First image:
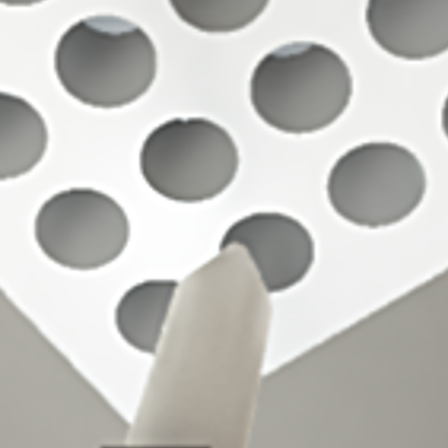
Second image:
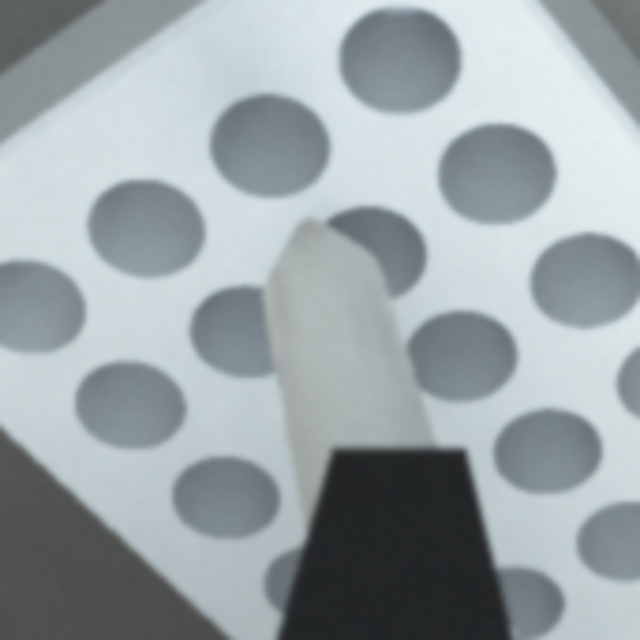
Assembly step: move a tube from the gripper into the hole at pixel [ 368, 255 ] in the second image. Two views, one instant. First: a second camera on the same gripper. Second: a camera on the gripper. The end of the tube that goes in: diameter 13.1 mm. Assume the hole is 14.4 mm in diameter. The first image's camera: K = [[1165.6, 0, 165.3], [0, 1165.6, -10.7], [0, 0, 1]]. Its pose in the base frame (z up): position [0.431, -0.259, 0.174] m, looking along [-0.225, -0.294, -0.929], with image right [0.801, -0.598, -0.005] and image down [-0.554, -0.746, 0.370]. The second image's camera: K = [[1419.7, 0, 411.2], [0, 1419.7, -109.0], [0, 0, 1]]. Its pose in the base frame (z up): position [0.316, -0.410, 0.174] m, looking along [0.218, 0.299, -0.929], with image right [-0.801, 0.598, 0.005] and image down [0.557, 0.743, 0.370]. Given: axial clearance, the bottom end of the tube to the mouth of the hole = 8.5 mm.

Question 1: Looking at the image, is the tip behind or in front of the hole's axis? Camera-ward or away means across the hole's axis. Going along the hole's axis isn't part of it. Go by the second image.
In front
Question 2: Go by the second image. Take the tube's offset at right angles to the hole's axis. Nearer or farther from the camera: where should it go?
farther
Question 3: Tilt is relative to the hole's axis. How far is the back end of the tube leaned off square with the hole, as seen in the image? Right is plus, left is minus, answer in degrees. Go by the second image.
11.5°
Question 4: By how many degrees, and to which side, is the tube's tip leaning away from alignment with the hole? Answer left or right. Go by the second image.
11.5 degrees, left
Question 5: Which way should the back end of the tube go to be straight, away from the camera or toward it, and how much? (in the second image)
Away from the camera, 2.2 degrees.
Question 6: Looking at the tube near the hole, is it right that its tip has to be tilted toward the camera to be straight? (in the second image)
Yes
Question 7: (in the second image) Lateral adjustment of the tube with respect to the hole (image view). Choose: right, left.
Right
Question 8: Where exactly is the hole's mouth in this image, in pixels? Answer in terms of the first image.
(188, 160)
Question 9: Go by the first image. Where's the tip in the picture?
(236, 253)
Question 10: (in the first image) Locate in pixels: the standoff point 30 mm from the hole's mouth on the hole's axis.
(192, 289)
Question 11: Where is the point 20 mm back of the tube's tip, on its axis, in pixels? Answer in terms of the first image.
(212, 348)
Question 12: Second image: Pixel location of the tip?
(308, 229)
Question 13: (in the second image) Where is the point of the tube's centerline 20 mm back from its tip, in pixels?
(335, 340)
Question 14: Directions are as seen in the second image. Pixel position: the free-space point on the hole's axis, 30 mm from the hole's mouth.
(362, 432)
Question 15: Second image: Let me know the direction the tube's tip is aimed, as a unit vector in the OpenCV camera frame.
[-0.21, -0.34, 0.92]
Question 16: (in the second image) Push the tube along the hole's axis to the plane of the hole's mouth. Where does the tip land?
(312, 188)
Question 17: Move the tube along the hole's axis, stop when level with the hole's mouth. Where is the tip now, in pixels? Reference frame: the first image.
(233, 219)
